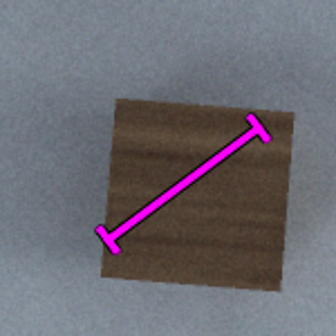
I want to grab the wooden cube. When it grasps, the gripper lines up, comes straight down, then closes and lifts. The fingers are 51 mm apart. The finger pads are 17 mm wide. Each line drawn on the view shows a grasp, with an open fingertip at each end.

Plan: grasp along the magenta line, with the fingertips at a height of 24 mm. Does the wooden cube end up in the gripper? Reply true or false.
false
